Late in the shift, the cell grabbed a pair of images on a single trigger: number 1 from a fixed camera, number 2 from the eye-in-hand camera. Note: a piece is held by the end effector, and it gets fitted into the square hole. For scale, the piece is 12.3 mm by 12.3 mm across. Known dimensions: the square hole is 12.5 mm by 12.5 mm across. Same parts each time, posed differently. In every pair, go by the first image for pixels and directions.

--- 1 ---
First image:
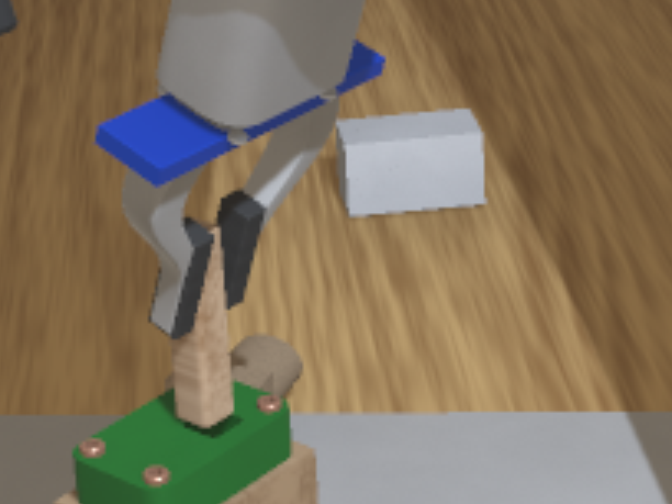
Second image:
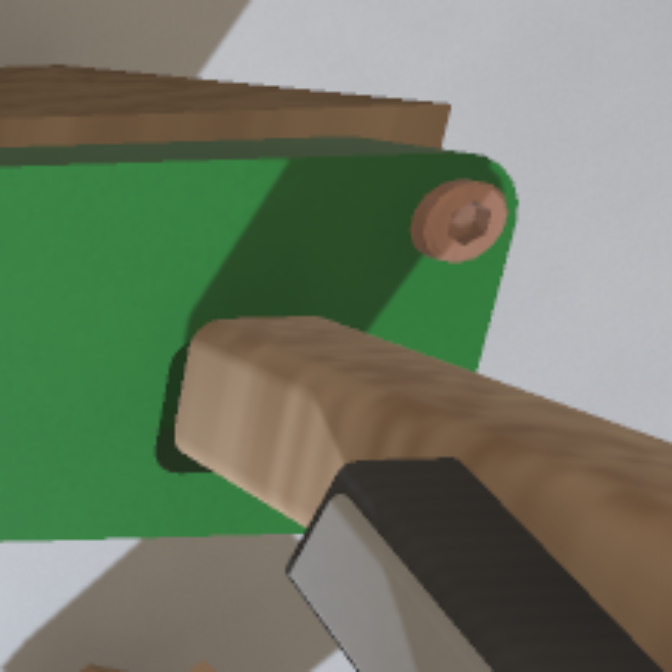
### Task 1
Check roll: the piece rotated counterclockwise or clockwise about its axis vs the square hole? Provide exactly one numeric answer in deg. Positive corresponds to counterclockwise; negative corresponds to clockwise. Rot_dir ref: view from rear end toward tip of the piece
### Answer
0.0
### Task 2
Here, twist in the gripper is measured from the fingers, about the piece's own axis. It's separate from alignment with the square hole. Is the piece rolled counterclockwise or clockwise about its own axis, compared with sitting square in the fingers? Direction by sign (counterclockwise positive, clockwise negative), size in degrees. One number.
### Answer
0.0
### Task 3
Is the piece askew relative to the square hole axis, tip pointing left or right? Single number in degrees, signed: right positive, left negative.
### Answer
0.0

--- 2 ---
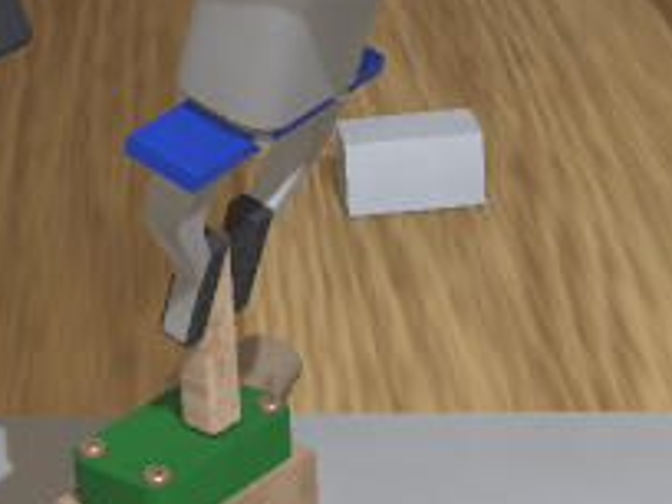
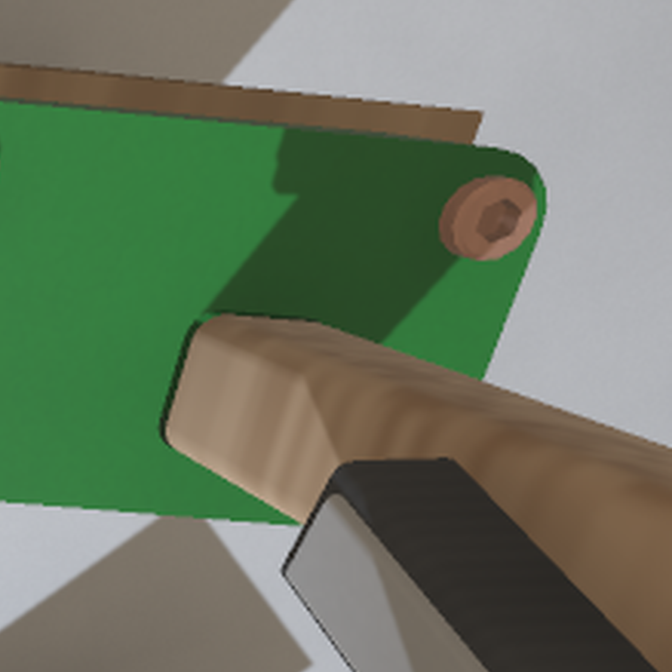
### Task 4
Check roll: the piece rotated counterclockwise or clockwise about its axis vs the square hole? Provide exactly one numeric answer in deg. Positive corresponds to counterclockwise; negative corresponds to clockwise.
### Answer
0.0
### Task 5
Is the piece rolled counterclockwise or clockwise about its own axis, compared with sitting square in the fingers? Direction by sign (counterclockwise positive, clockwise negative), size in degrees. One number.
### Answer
-6.8
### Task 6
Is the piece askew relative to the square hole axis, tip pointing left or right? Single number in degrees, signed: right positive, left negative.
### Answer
-0.3

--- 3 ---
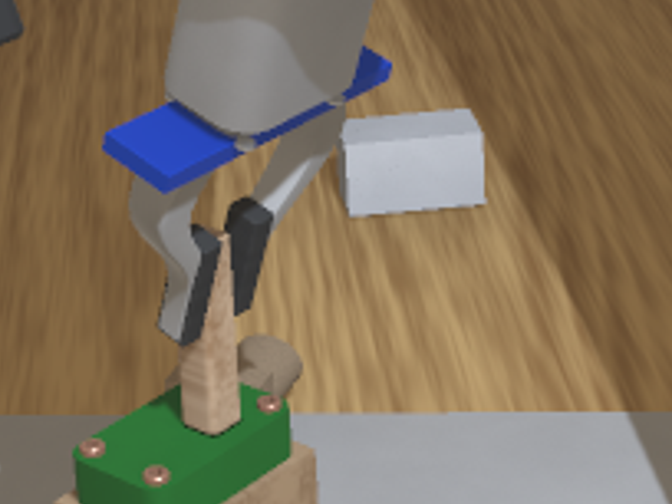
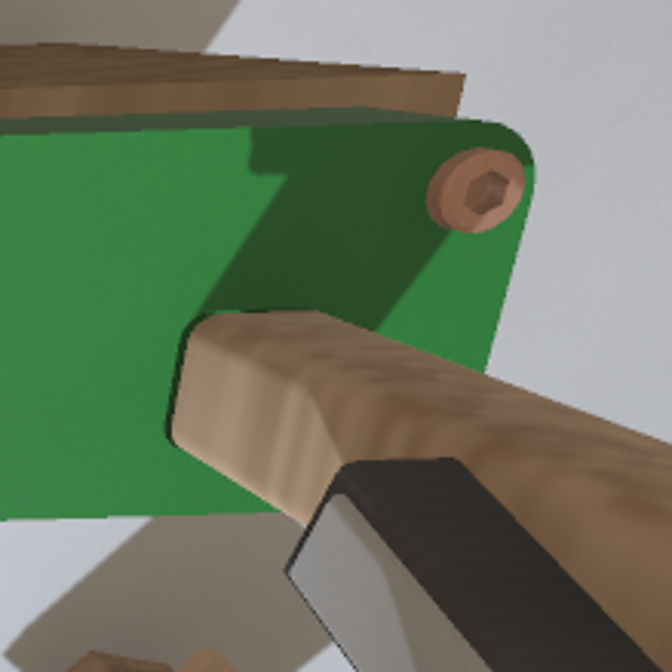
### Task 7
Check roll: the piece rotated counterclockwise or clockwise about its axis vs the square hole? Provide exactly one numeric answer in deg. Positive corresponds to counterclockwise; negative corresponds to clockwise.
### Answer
0.0
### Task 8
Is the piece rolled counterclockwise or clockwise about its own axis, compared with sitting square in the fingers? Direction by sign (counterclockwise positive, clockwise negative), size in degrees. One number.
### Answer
0.0
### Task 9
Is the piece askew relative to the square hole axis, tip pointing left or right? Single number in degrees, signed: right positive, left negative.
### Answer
-0.6

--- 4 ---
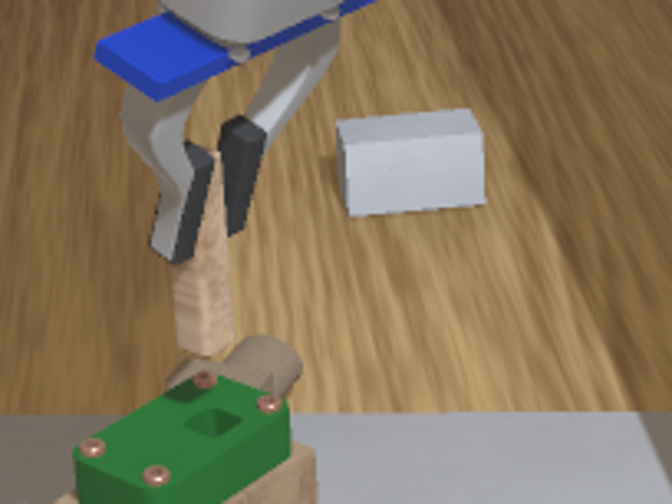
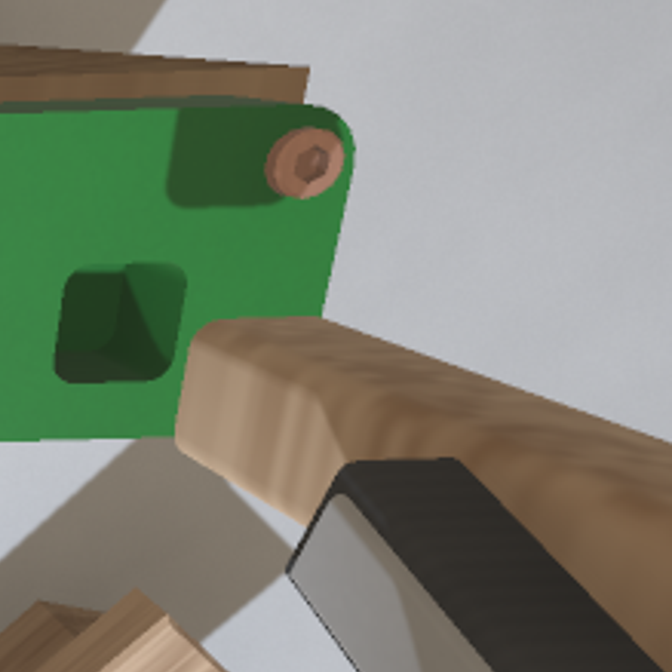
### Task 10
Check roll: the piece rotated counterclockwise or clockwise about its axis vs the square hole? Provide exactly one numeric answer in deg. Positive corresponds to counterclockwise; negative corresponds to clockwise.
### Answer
0.0
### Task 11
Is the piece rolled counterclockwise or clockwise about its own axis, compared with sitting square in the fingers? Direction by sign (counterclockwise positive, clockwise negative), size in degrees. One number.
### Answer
0.0
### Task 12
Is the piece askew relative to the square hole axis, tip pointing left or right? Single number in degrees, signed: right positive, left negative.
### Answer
0.0

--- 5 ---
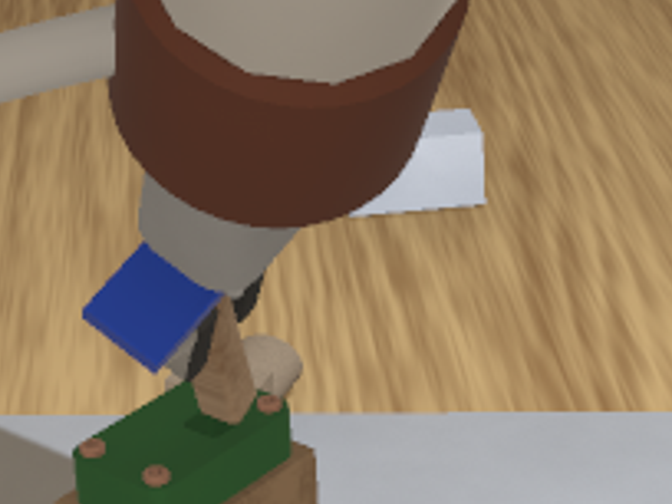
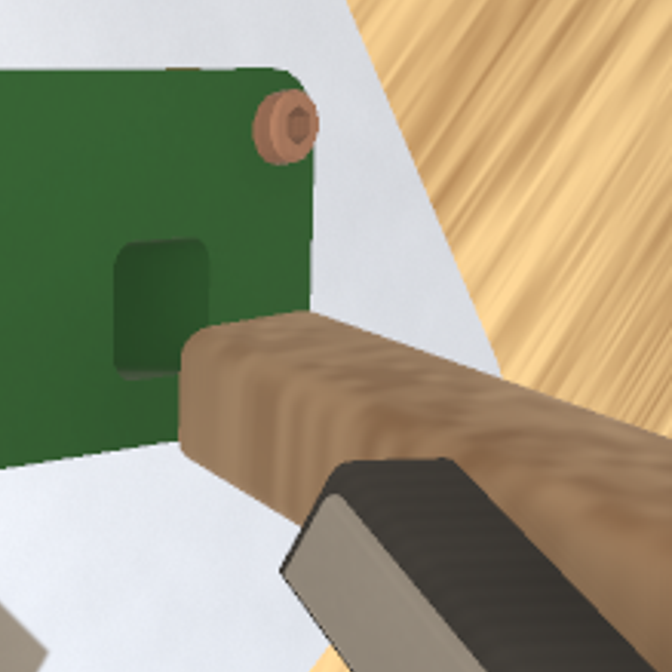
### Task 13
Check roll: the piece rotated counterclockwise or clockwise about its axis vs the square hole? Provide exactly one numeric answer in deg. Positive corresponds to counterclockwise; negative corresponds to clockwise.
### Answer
+8.3
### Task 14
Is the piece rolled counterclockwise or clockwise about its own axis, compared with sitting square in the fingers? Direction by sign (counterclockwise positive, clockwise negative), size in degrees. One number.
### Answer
+8.3
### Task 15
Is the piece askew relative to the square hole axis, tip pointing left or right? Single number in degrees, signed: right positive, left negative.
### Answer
+7.1
